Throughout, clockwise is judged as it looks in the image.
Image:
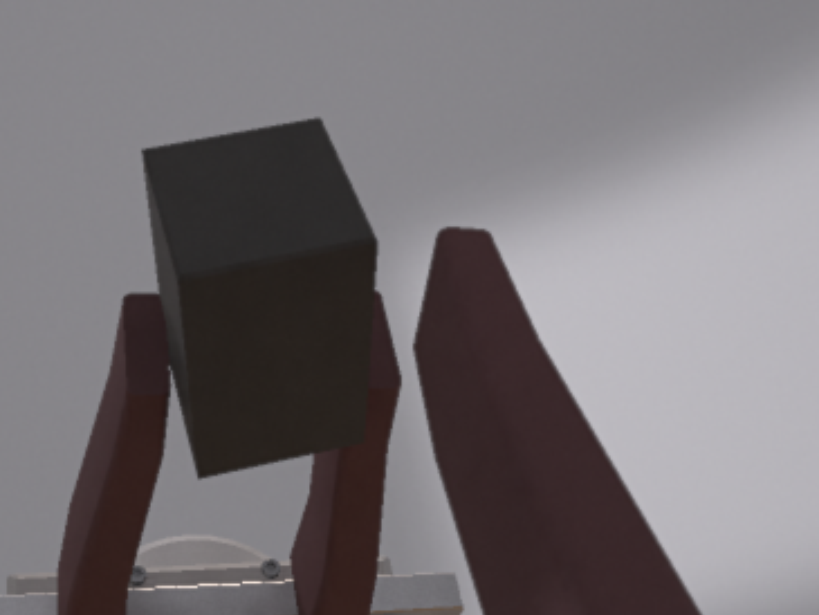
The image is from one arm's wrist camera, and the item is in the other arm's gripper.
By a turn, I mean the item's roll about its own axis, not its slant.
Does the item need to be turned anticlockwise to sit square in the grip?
no

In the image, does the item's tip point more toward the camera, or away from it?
toward
